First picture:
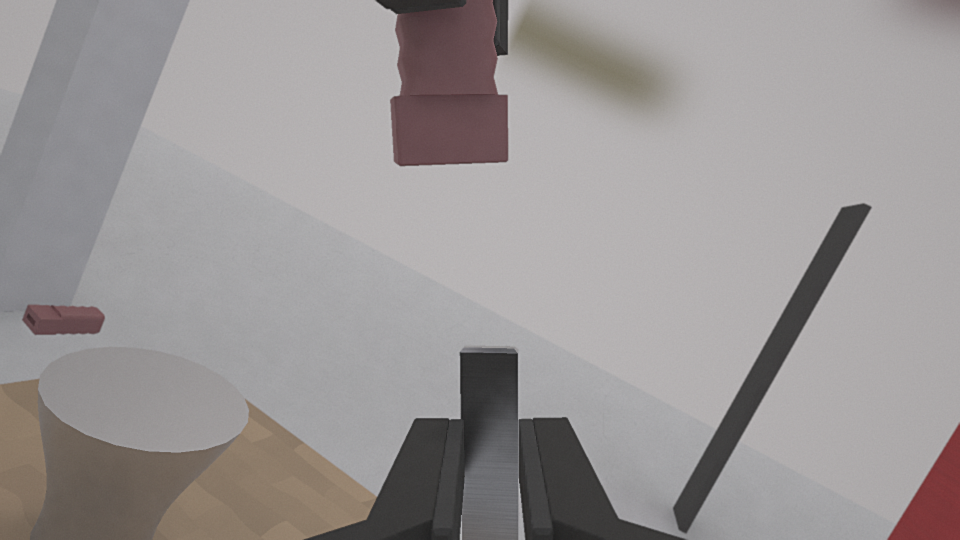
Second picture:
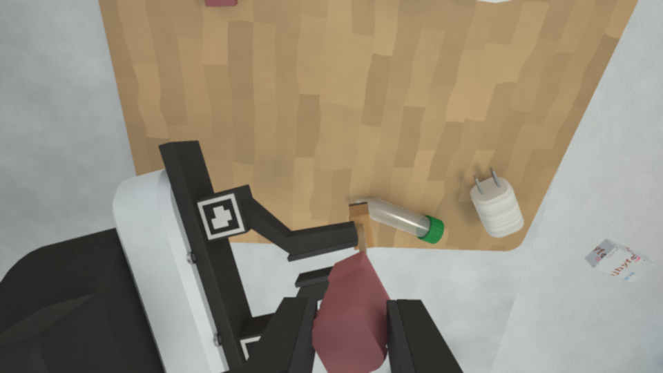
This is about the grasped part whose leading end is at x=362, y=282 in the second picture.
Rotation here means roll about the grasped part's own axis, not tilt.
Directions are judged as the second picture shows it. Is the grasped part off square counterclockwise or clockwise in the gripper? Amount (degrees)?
counterclockwise, 28.4°

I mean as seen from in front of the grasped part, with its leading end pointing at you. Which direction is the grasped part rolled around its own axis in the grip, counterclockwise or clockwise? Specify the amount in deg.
clockwise, 28.4°

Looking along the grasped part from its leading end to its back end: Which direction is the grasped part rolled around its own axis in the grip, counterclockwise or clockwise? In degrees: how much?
clockwise, 28.4°
